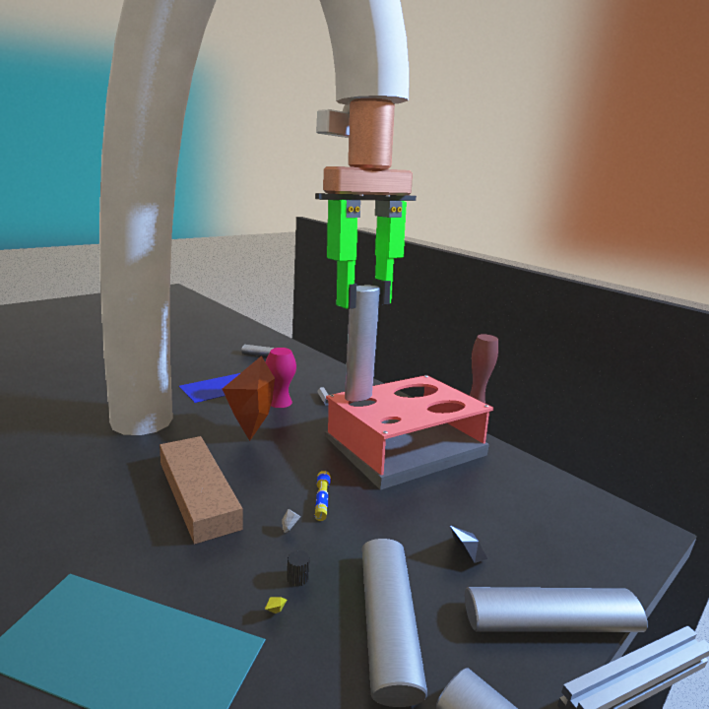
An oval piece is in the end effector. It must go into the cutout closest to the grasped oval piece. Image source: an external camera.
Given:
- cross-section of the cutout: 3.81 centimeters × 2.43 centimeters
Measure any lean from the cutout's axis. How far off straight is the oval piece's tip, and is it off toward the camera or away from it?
3°, away from the camera
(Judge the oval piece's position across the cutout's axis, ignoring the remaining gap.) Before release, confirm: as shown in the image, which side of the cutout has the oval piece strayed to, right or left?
Left
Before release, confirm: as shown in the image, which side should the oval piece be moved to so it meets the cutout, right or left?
Right
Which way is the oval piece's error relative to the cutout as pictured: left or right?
Left
